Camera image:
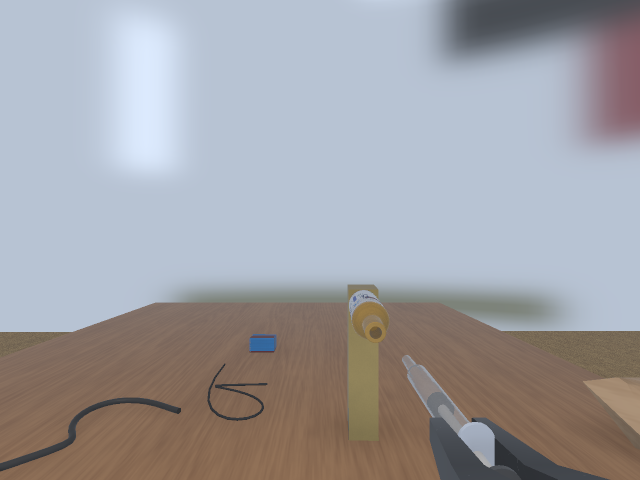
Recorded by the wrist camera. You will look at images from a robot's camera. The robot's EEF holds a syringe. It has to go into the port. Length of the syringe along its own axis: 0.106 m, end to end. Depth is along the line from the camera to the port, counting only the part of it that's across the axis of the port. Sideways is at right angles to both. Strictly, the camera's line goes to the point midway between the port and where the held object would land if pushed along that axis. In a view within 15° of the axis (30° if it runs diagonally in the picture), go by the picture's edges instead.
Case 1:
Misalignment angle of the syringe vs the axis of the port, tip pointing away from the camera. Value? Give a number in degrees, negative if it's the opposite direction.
-2

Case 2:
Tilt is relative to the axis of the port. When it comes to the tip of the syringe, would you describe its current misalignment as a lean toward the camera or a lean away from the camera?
Toward

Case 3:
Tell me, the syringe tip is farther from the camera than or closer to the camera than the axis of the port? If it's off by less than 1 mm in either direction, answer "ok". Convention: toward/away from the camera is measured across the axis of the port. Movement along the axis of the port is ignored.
Farther

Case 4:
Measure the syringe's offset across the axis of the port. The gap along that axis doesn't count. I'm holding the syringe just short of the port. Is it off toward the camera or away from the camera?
It's off away from the camera.

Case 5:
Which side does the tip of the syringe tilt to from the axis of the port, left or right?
Left

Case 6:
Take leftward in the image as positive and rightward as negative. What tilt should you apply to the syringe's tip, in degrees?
-2°

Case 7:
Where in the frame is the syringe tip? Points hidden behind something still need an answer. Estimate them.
(406, 359)

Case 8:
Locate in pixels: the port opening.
(375, 332)

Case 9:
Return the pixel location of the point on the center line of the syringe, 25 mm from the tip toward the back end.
(418, 376)

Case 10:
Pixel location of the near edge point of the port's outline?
(372, 327)

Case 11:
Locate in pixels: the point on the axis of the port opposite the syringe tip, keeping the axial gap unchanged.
(376, 334)

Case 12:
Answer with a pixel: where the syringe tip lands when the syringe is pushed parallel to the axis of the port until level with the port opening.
(405, 357)

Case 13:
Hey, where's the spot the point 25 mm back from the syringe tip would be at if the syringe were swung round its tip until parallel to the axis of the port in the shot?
(415, 375)
